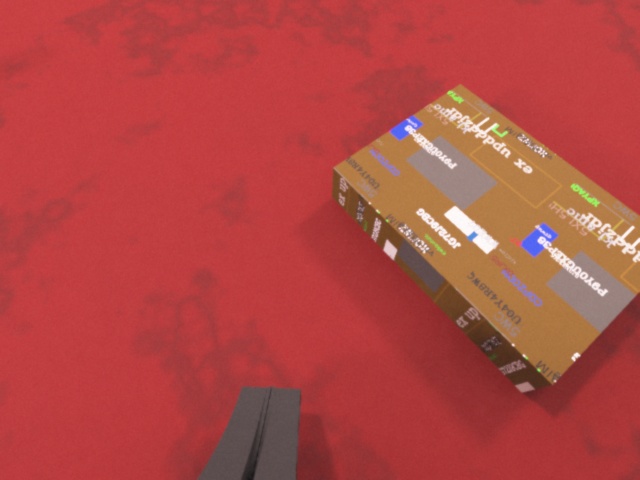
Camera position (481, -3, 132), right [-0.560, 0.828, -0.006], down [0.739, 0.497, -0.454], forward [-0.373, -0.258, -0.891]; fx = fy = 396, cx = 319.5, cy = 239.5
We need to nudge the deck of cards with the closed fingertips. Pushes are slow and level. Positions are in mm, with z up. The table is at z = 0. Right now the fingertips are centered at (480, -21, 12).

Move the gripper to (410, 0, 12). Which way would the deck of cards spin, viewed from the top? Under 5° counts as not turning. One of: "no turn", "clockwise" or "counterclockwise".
no turn

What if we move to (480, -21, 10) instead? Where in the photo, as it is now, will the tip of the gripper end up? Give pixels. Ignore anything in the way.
(272, 396)

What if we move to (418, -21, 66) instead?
(415, 119)
